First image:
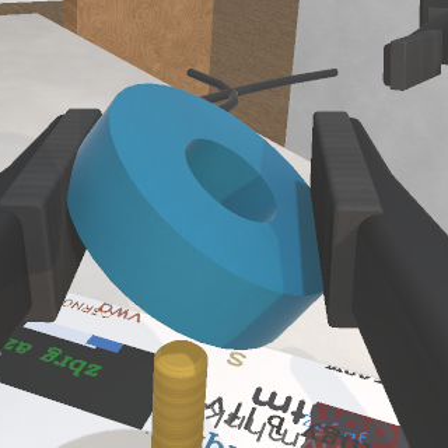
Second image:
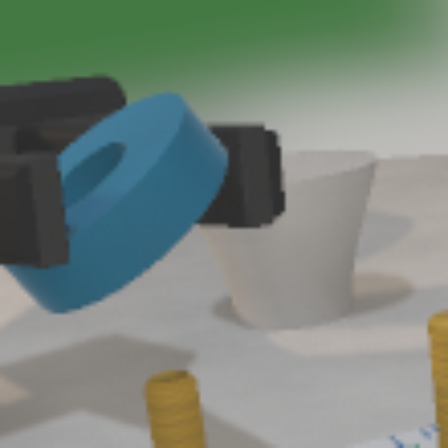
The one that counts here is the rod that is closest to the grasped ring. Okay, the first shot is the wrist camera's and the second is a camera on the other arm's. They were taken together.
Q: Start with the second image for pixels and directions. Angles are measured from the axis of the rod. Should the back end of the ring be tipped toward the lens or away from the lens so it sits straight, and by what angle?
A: Away from the lens, 14°

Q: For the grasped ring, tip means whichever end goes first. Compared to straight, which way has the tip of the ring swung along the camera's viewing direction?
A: Away from the camera

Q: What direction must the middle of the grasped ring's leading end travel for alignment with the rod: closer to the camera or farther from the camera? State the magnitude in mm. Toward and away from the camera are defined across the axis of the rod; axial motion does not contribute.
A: Closer, 4.9 mm

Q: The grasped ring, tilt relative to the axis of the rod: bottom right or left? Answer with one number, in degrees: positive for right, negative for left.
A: 30

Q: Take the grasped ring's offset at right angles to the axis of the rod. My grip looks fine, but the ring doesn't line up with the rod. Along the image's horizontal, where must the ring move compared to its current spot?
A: To the right of it.

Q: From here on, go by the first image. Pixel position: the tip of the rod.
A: (181, 353)

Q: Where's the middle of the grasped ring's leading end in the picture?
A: (185, 232)

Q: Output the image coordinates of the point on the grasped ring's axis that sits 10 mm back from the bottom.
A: (216, 196)

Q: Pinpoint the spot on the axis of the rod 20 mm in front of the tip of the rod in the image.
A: (185, 271)

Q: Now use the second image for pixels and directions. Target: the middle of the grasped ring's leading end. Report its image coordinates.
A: (131, 225)

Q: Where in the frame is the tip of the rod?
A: (169, 376)

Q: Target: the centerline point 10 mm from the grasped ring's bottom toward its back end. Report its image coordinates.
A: (101, 191)

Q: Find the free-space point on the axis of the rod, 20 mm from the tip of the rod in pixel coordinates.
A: (155, 284)

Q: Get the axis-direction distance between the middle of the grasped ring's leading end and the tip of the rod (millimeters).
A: 32.2 mm

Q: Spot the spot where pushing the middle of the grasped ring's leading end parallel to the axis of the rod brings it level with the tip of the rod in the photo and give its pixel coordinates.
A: (153, 372)

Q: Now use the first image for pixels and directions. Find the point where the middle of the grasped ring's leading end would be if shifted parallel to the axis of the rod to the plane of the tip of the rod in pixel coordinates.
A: (178, 372)

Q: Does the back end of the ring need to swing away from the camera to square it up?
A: Yes

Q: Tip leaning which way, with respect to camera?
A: Away from the camera.

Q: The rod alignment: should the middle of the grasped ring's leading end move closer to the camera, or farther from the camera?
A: Farther
